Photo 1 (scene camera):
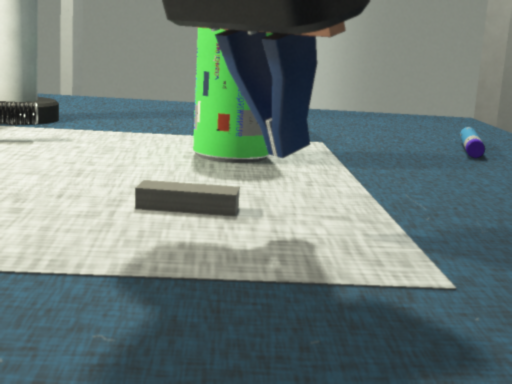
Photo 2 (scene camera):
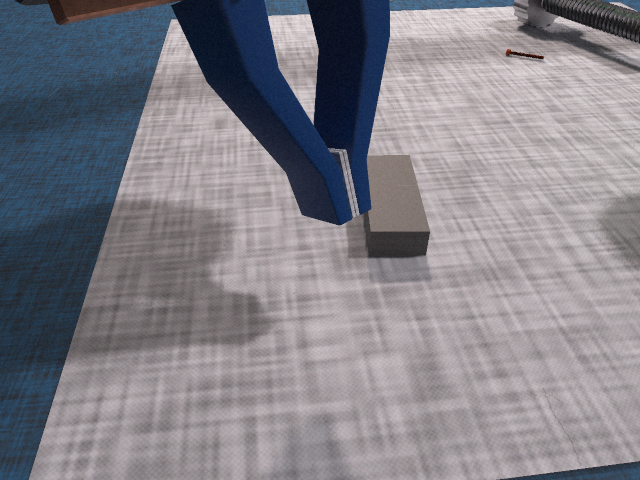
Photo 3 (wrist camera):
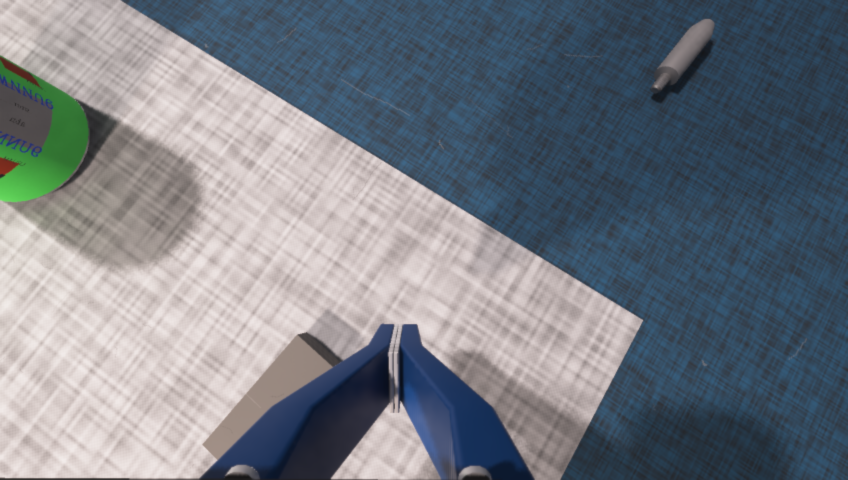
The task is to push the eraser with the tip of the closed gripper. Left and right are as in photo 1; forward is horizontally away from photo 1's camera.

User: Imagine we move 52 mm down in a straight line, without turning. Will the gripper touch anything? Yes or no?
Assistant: Yes
